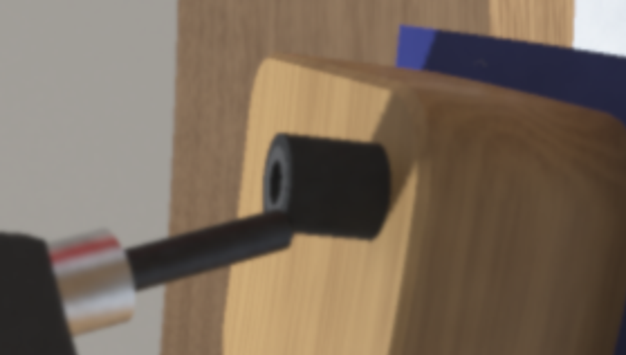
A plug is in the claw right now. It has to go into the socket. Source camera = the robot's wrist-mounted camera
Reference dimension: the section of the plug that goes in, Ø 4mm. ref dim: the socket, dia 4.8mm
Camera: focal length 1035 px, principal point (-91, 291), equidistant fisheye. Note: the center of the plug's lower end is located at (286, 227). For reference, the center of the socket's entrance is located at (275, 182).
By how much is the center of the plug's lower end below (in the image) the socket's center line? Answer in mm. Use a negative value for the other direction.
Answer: 4.4
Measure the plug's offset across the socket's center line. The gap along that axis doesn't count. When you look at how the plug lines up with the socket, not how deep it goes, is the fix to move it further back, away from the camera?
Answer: Yes
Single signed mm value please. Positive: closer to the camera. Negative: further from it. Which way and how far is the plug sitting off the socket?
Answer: 10.4
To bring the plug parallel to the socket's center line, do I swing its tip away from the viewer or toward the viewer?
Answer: toward
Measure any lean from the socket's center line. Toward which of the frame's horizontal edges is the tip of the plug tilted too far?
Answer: Toward the top edge
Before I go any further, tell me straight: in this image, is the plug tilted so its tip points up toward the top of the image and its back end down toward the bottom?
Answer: Yes
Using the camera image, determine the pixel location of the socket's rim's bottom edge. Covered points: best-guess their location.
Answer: (274, 205)
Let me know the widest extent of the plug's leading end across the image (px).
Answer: 30 px
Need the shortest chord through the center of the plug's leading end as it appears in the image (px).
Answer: 14 px
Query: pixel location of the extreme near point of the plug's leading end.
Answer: (293, 227)
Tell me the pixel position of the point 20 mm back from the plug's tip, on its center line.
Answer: (93, 280)
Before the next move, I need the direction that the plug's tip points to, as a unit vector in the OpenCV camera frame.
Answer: [0.96, -0.25, 0.14]
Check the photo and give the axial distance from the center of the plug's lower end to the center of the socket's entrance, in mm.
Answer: 1.7 mm
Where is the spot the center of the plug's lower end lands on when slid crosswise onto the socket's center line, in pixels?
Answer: (260, 180)
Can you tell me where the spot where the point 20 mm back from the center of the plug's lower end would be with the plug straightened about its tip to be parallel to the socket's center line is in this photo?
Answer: (77, 211)
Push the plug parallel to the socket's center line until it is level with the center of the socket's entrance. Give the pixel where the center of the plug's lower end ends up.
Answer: (303, 229)
